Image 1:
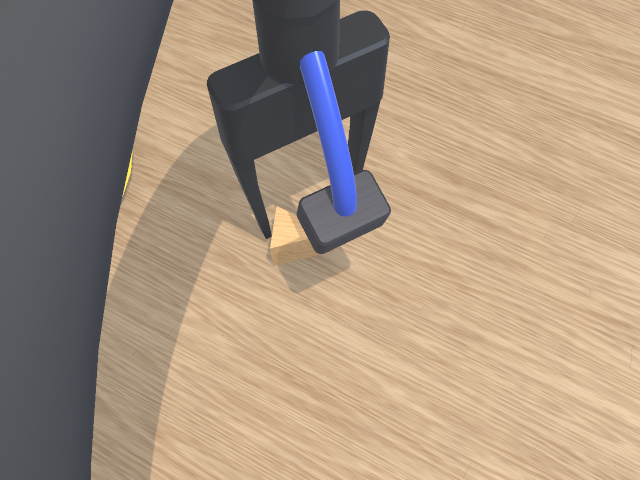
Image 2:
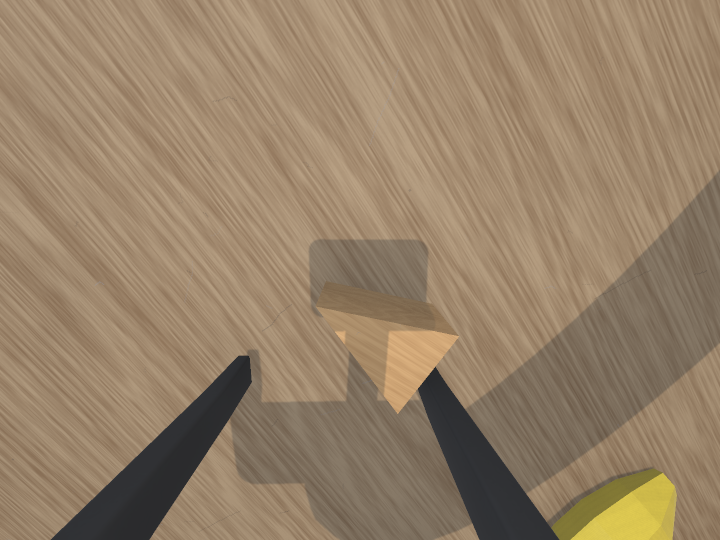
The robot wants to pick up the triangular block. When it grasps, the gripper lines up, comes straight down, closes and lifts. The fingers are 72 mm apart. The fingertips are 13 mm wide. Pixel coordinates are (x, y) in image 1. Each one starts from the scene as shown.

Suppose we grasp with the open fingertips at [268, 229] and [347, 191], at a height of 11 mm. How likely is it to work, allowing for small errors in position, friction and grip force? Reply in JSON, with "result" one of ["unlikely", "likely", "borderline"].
{"result": "borderline"}

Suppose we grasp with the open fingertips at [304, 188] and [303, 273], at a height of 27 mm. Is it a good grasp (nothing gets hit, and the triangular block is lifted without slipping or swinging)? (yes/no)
yes

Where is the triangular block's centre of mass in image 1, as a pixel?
[294, 238]

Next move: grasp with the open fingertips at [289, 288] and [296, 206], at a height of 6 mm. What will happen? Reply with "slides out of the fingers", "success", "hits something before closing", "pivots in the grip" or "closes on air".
success

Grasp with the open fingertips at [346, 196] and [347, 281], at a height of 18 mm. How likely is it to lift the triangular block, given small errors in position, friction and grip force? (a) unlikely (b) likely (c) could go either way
a

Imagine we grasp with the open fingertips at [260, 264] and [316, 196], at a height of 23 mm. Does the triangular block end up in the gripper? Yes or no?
Yes

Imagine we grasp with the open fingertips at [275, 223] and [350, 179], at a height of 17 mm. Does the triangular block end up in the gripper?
No.

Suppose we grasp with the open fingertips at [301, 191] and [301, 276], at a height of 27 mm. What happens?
It's held firmly, and lifts cleanly.

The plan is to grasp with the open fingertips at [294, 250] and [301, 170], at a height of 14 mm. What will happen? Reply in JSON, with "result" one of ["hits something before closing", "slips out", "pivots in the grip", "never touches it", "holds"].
{"result": "hits something before closing"}
